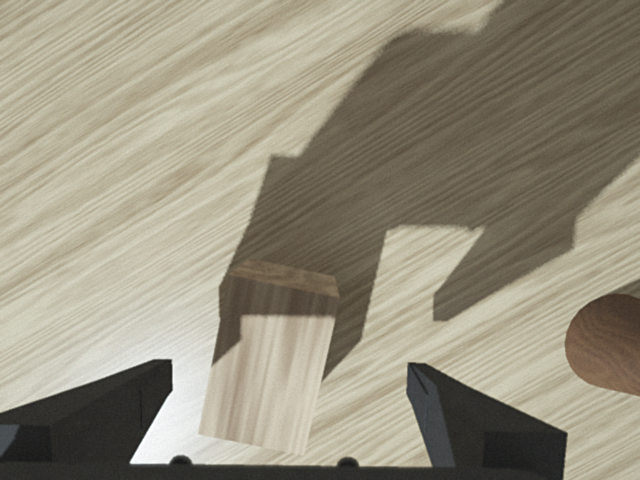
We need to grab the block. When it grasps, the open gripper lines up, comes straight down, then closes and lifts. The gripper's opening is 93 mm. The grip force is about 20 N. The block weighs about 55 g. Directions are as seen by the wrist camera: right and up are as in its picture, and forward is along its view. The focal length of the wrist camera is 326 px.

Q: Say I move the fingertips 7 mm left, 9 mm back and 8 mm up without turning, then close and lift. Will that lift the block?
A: Yes.

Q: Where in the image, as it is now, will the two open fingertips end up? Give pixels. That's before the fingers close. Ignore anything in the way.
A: (144, 363) and (395, 366)

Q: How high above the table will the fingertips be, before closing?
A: 34 mm

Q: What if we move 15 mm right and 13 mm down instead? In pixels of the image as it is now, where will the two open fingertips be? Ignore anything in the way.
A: (210, 406) and (443, 409)

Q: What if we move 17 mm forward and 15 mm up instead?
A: (190, 325) and (396, 328)

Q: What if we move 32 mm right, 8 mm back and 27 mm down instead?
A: (249, 455) and (499, 459)

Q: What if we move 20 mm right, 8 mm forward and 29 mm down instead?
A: (228, 435) and (447, 438)

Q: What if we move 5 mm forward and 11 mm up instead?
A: (178, 341) and (403, 345)
